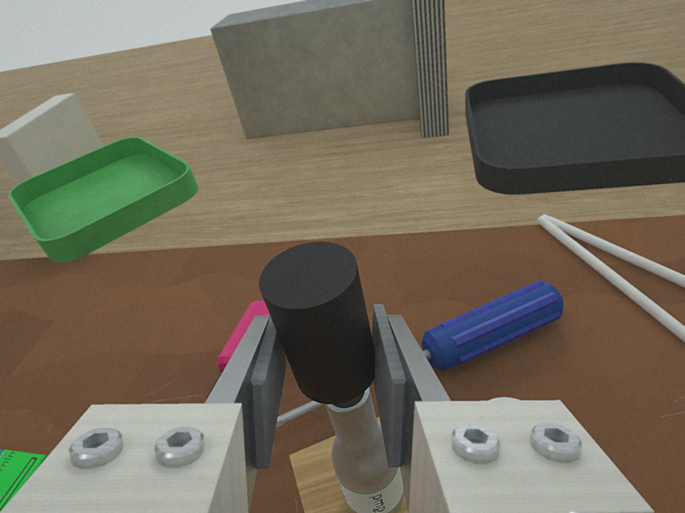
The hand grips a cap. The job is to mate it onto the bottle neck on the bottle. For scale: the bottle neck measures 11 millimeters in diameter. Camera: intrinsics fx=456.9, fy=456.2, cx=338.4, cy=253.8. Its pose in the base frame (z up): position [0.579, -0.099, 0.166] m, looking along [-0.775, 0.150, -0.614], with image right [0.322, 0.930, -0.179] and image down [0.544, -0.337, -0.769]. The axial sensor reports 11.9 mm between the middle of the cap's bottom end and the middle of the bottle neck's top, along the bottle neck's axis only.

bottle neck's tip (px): [345, 391]
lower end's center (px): [336, 368]
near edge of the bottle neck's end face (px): [351, 410]
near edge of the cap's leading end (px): [346, 402]
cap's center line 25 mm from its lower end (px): [310, 283]
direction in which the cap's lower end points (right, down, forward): [0.18, 0.77, 0.61]
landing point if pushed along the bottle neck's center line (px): [345, 400]

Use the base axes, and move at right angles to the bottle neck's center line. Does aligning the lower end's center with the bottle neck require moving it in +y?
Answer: yes

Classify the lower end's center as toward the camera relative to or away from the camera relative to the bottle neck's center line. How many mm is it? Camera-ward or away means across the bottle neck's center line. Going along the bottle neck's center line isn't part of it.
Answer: toward, 2.4 mm

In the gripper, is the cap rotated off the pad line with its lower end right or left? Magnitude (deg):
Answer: right, 11 degrees

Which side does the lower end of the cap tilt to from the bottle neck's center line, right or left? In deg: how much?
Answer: 0 degrees

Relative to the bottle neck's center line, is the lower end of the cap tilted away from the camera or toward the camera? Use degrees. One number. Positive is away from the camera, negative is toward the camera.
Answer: 0

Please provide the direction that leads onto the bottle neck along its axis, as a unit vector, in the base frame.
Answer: [0.00, 0.00, -1.00]

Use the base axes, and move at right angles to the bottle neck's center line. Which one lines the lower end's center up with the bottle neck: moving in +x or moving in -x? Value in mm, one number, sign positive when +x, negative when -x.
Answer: -2.4

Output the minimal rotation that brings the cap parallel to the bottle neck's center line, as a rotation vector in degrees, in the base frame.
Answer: [0, 0, 0]
